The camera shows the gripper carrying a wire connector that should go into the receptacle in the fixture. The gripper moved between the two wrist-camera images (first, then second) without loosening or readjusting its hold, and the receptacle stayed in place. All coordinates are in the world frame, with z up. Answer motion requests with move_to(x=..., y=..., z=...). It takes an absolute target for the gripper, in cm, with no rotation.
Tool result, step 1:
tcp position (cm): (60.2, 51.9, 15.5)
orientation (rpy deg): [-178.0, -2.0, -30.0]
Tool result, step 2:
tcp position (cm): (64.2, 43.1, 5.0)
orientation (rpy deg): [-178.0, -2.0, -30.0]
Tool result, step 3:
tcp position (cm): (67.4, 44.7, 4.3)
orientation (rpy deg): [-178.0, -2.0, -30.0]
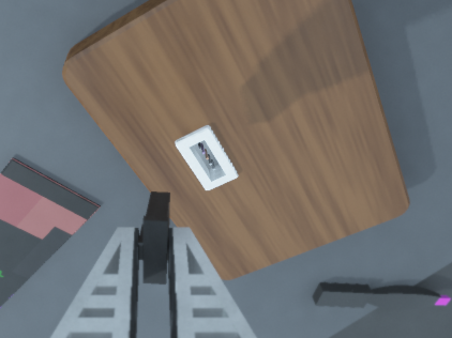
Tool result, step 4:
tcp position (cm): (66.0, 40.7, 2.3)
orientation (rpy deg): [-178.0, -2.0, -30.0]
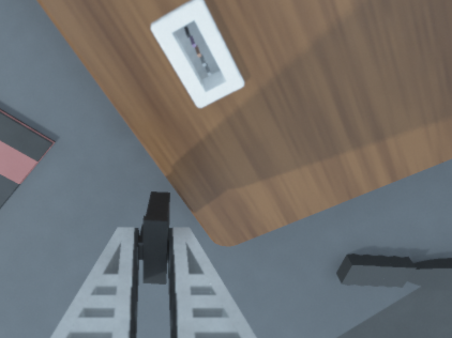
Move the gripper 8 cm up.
move_to(x=66.0, y=40.7, z=10.3)
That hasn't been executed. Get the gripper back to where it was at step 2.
move_to(x=64.2, y=43.1, z=5.0)
